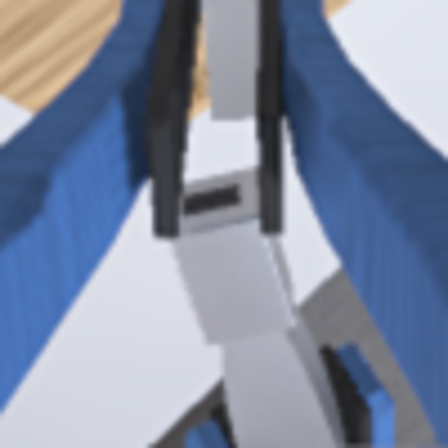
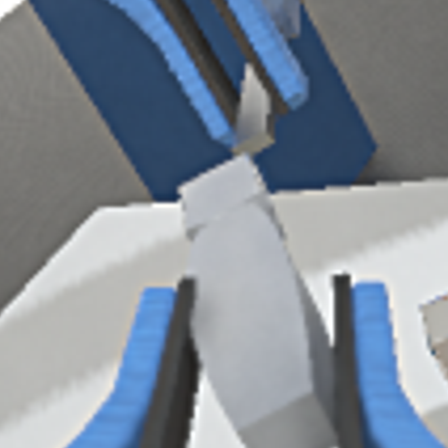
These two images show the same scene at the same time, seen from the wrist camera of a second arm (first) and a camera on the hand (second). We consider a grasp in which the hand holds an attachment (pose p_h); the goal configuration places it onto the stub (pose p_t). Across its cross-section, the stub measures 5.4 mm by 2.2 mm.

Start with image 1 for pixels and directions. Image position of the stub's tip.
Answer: (240, 110)
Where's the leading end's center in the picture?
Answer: (211, 200)
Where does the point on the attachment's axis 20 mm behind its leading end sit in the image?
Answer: (257, 333)
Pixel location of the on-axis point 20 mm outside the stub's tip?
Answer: (250, 260)
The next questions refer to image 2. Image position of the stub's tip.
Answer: (252, 145)
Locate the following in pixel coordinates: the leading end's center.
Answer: (224, 190)
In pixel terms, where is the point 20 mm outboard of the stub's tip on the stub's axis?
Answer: (243, 206)
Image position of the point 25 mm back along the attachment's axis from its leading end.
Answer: (244, 265)
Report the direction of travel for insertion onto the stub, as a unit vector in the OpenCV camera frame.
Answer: [0.01, -0.27, 0.96]
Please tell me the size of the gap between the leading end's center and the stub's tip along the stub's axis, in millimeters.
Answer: 11
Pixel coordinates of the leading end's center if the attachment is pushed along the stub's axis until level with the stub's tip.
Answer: (230, 156)
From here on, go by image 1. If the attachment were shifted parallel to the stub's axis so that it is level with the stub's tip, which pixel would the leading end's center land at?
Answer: (204, 112)
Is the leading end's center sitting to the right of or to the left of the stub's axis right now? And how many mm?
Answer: 3 mm left
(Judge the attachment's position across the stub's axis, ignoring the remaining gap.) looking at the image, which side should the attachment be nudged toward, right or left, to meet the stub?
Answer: right
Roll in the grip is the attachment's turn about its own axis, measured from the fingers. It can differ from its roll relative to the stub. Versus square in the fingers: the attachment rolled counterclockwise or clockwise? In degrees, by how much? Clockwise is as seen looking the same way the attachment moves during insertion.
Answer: 24° counterclockwise
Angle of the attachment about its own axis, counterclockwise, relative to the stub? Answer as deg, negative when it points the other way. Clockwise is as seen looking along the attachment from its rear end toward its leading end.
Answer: -5
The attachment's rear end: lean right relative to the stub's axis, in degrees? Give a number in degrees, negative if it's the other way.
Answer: 10
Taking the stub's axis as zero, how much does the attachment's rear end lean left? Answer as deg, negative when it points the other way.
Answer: -10
